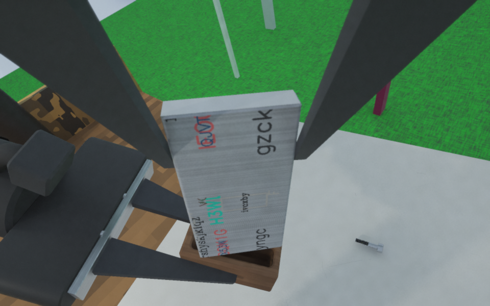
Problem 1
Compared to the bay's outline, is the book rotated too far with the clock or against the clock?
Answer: against
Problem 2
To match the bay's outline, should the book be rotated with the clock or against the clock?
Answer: with
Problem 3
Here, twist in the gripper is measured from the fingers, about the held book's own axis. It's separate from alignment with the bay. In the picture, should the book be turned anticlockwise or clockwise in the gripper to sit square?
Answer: clockwise
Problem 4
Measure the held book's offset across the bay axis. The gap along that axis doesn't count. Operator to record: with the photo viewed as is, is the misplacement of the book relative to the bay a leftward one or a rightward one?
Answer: Rightward
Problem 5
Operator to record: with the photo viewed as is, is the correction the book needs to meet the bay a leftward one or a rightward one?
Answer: Leftward
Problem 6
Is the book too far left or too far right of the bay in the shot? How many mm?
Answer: Right, 5.7 mm
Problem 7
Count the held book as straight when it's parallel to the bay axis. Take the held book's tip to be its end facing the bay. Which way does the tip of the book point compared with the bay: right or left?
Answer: Right
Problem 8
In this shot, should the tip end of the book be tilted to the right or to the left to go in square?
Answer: It should be tilted to the left.
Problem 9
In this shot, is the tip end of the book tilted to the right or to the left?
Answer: It's tilted to the right.
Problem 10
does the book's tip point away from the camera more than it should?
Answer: no
